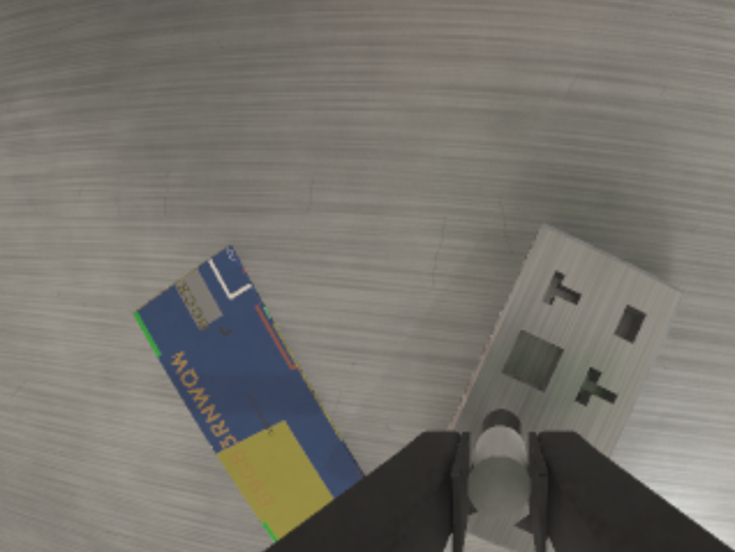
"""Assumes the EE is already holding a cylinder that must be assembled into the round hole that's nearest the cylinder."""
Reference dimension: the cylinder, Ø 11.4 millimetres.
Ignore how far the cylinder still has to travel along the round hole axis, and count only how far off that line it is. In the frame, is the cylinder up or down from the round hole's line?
It's up from the line in the frame.
